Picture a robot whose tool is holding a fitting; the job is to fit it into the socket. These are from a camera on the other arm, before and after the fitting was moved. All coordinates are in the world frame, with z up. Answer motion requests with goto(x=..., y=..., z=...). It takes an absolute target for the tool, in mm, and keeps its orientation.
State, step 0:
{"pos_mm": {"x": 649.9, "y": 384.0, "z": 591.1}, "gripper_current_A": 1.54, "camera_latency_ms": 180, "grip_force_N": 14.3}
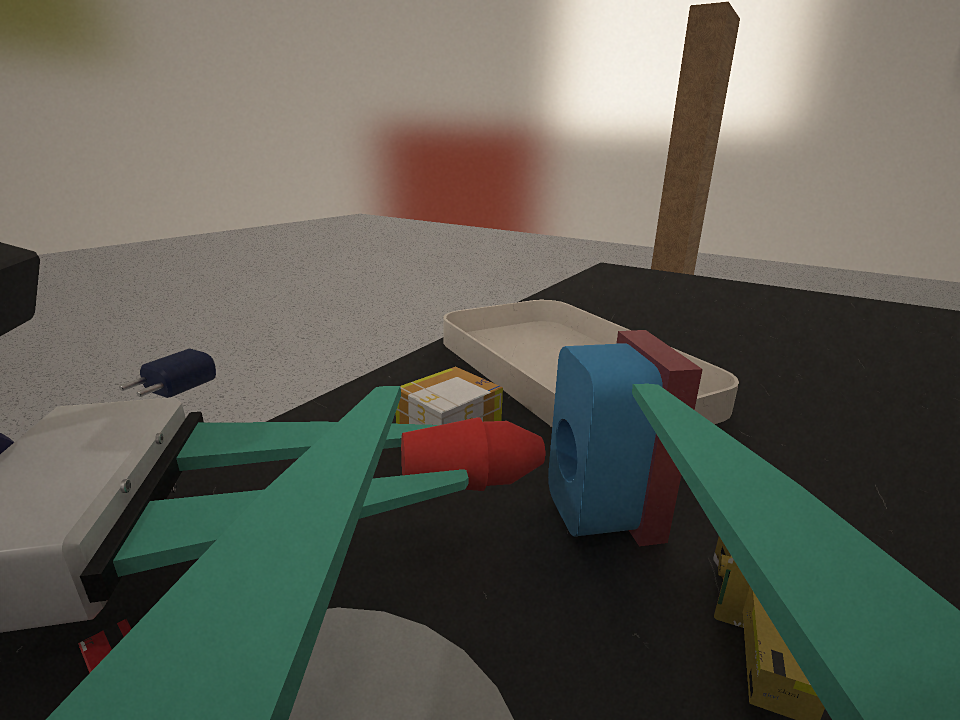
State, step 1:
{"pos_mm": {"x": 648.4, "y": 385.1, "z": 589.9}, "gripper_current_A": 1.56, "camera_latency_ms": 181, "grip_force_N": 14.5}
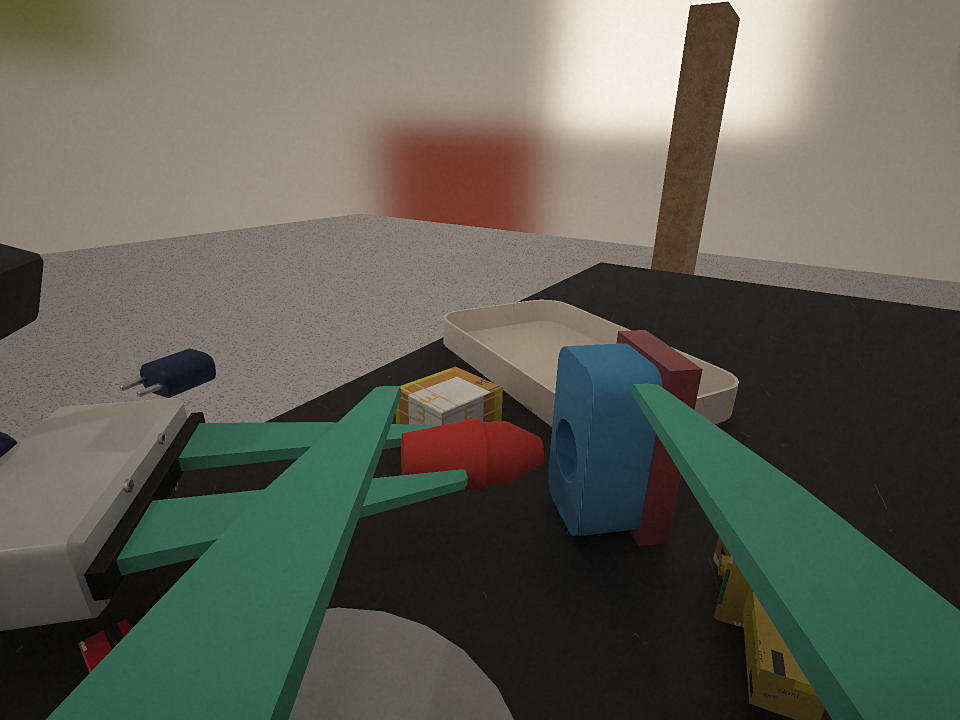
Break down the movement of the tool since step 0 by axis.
{"x": -1.5, "y": 1.1, "z": -1.2}

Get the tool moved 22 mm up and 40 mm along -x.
goto(x=608.4, y=385.1, z=611.9)
